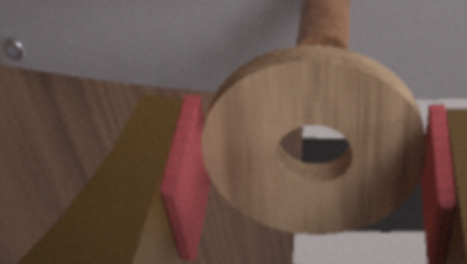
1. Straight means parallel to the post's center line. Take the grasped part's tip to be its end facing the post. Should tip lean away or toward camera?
toward
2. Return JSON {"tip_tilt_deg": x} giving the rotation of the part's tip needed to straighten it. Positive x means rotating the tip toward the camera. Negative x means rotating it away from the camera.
{"tip_tilt_deg": 7}
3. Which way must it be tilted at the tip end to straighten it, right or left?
right
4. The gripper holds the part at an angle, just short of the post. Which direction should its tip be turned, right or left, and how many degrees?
Right, 2 degrees
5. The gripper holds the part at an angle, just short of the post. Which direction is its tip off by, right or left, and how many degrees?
Left, 2 degrees
